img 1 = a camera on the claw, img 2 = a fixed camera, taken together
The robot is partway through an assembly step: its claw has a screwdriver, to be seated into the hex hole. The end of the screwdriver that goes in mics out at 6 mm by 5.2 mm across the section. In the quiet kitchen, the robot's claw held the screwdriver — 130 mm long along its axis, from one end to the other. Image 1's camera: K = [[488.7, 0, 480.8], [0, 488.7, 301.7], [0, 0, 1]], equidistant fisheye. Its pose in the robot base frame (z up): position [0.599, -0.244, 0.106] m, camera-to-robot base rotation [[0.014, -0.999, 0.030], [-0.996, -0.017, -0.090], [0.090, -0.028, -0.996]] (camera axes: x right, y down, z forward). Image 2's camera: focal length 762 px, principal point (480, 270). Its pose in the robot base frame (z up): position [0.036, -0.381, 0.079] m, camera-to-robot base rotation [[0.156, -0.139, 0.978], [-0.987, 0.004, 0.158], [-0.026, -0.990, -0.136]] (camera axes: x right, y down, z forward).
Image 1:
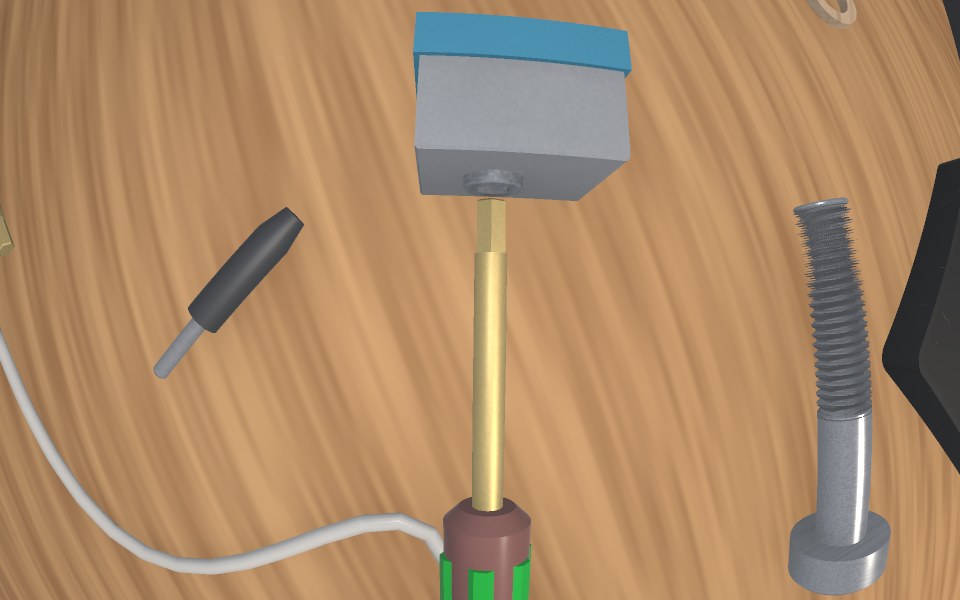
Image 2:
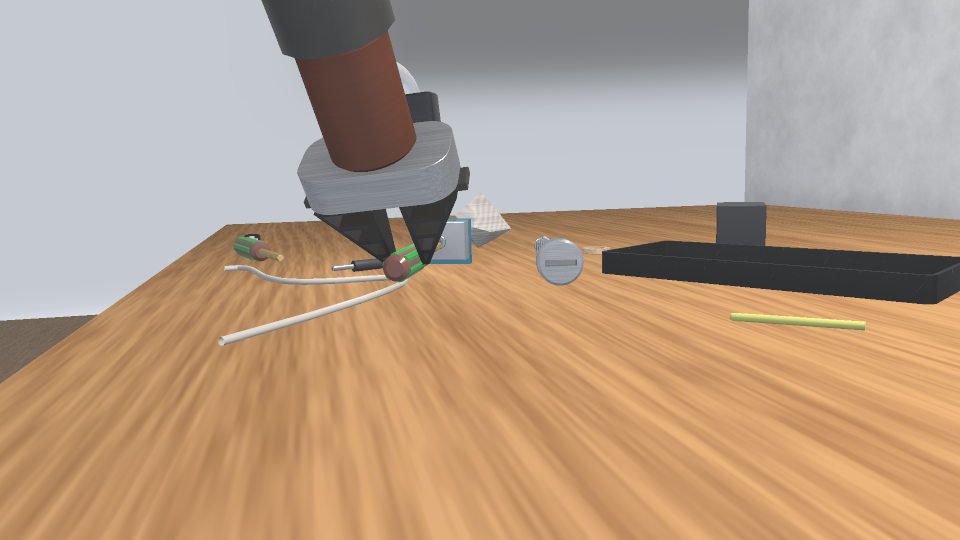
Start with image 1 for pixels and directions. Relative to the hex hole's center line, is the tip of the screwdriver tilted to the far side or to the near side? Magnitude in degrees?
0°

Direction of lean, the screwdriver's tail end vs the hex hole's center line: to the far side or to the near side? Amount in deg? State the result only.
0°

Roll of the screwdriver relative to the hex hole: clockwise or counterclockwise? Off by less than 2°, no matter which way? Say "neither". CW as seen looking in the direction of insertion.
counterclockwise

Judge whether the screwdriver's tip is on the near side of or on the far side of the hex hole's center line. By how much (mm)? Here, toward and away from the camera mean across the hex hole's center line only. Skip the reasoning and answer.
far side, 2.5 mm
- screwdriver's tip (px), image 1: (491, 201)
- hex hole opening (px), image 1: (493, 189)
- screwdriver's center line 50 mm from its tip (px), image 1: (487, 467)
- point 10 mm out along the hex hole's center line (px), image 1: (492, 243)
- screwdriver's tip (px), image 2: (438, 245)
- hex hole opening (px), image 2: (438, 242)
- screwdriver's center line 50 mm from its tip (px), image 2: (424, 253)
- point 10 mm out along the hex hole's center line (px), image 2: (436, 243)
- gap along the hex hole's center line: 1.5 mm
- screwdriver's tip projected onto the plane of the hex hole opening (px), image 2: (438, 245)
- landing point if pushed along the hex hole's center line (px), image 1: (491, 193)

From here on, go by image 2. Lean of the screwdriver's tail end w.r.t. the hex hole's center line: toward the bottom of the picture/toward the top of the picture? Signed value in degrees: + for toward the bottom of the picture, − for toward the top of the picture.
0

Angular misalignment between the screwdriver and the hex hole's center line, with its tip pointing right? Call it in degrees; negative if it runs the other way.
0
